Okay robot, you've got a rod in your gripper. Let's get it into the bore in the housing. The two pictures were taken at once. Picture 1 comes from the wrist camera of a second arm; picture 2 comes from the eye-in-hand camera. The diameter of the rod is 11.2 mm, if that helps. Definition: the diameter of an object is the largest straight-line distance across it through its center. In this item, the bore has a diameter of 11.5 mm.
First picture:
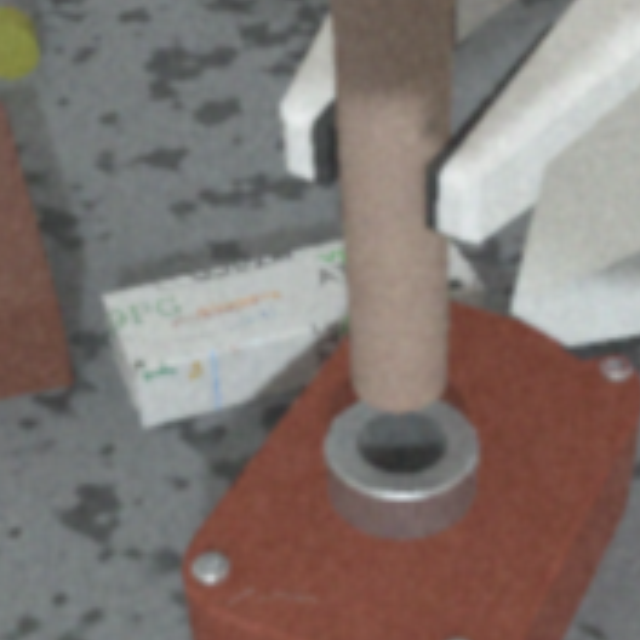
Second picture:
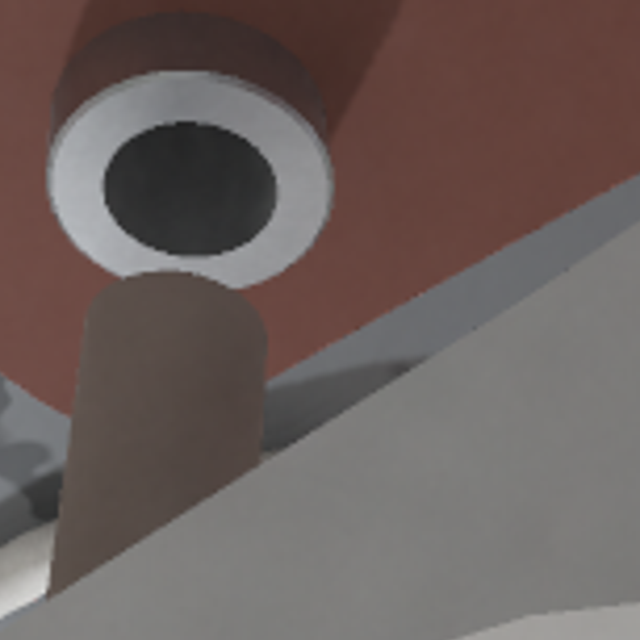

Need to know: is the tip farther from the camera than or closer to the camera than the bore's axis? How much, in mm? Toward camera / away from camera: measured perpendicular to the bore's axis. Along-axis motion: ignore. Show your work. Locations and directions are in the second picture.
The second picture: tip at (177, 318), bore at (190, 191)
The first picture: tip at (399, 382), bore at (402, 441)
Let g be the gap along the axis, d the offset away from the second picture's camera, and s the offset to the right in the second picture
s ≈ -0.9 mm
In the second picture it looks 7.9 mm out along the axis: 0.61 g + 0.79 d + 0.01 s = 7.9
In the first picture it looks 7.0 mm out along the axis: 0.72 g - 0.63 d + 0.28 s = 7.0
Solving: g = 11.2 mm, d = 1.3 mm
=> farther, 1.3 mm
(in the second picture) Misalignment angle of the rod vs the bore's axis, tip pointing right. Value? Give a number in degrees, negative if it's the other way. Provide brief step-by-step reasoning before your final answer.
Tip at (177, 318)
10 mm back along its center line: (165, 446)
If it were straight, that would be at (176, 435)
The difference has a component of 11.0 px left
At about 17.32 px/mm, that's 11.0 / 17.32 = 0.6 mm
Its back end leans asin(0.6 / 10) = 3° that way, so its tip points right
=> +3
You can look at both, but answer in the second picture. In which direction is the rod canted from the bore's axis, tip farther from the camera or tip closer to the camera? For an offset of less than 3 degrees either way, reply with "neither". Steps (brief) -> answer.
If it were straight, the rod would be seen about 42° from end-on
It's seen about 48° from end-on
Its back end leans 48 - 42 = 6° farther from the camera, so its tip points closer to the camera
=> closer
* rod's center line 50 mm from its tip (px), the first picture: (392, 17)
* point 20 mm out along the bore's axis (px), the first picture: (403, 315)
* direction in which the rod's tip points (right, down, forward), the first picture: [-0.01, 0.61, 0.79]
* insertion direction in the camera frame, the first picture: [-0.03, 0.70, 0.71]
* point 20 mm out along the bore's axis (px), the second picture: (192, 405)
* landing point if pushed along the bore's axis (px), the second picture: (176, 206)
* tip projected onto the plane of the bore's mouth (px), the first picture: (399, 450)
